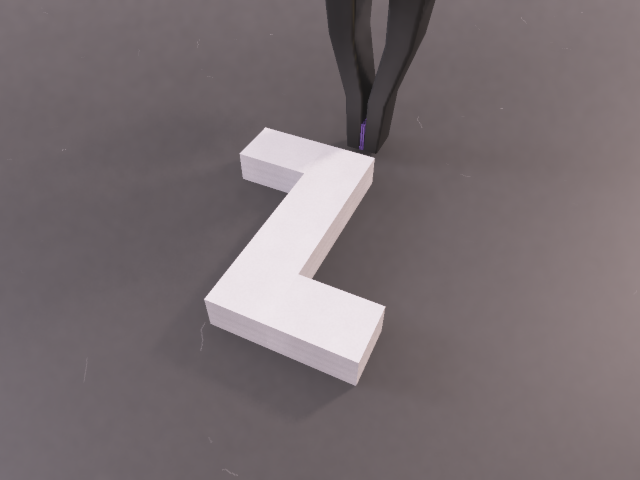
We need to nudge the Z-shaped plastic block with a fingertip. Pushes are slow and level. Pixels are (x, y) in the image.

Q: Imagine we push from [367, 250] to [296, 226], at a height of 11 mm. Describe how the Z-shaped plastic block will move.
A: It slides along with almost no turn.
